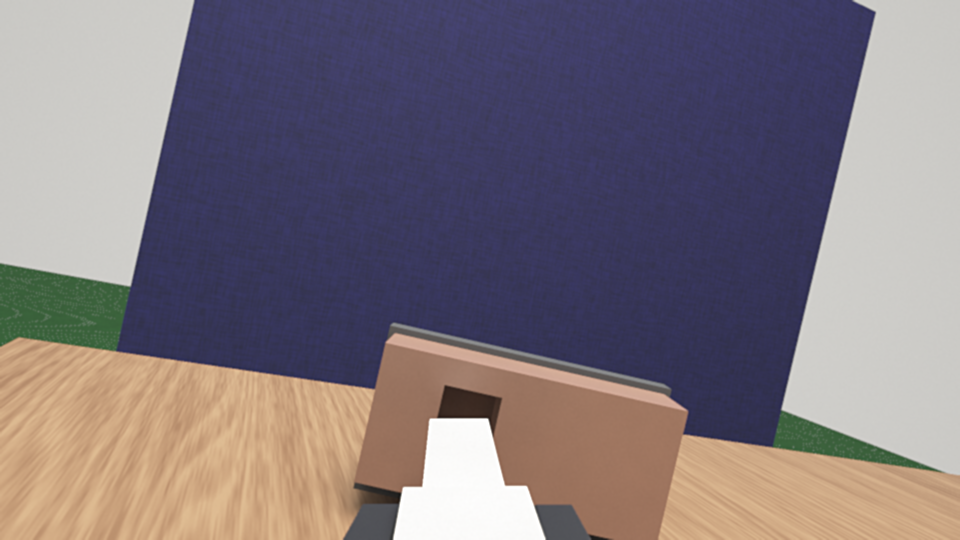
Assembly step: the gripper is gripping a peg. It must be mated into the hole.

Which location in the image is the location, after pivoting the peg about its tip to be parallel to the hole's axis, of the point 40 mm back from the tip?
(454, 509)
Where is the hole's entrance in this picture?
(466, 420)
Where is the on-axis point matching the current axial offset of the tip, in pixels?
(466, 437)
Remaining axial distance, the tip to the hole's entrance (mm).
Can't tell exactly from nearly end-on: roughly 13 to 32 mm. A look from the side would settle it.
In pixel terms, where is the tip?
(458, 447)
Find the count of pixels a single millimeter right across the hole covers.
3.5
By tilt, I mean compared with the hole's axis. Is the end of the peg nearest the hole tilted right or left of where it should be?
left
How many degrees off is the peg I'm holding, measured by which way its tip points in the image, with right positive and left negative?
-2°
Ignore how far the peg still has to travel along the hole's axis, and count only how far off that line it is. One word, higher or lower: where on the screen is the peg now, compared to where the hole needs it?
lower
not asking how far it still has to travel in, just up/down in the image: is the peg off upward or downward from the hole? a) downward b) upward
a
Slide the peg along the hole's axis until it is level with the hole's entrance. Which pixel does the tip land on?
(459, 429)
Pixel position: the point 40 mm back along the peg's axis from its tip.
(462, 510)
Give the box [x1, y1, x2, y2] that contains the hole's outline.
[431, 384, 502, 455]
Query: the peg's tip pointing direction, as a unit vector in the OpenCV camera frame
[-0.05, -0.02, 1.00]
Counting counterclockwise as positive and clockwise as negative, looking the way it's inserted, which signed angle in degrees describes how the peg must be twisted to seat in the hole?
-12°
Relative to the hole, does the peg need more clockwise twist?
Yes.
